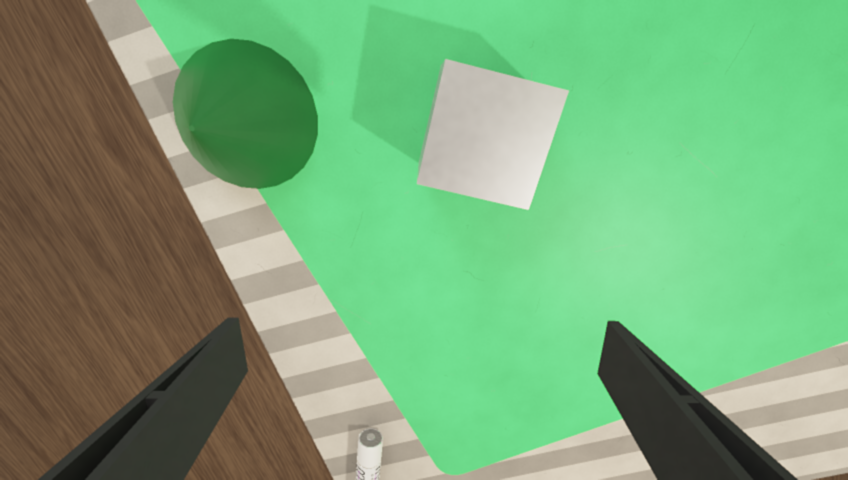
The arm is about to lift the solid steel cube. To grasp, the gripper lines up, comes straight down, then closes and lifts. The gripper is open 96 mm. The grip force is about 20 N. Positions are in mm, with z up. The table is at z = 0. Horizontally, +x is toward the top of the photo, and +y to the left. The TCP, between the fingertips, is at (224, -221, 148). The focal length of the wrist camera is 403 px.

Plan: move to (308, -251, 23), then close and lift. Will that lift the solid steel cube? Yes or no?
No

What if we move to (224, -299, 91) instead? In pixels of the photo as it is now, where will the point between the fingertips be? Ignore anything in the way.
(620, 261)

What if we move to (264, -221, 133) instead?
(423, 185)
